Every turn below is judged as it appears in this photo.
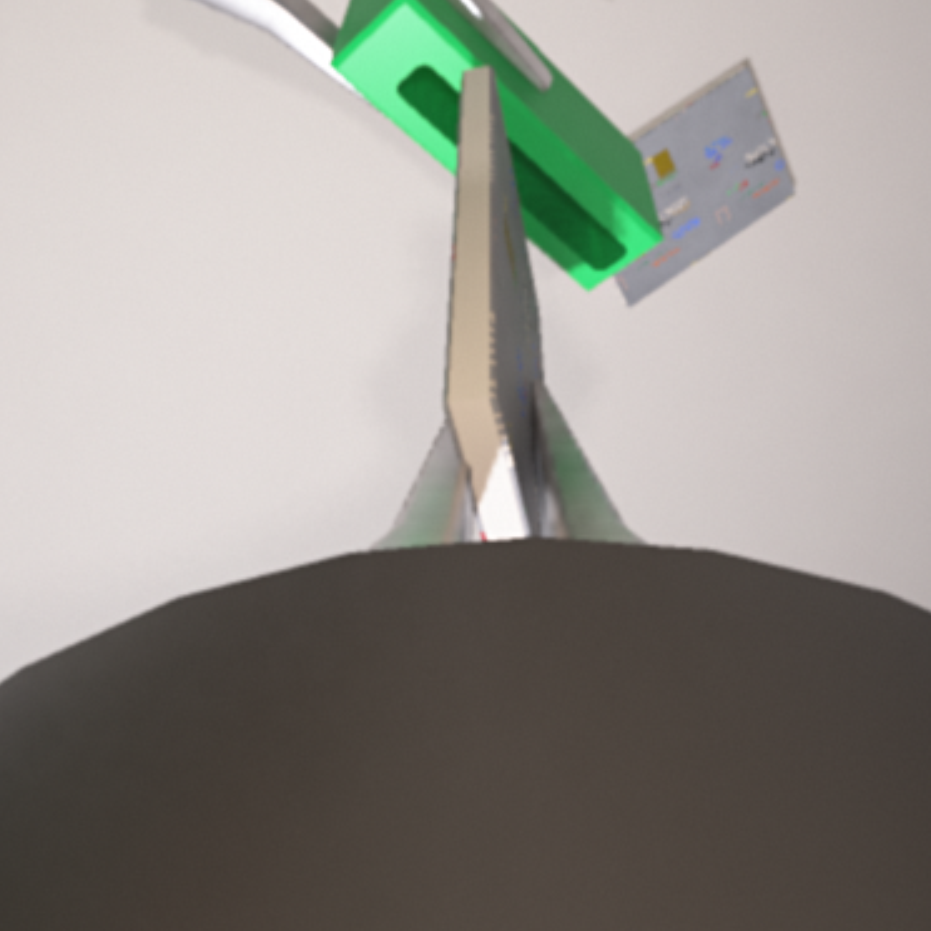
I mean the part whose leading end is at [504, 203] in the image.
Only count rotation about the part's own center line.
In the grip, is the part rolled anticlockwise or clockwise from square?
anticlockwise
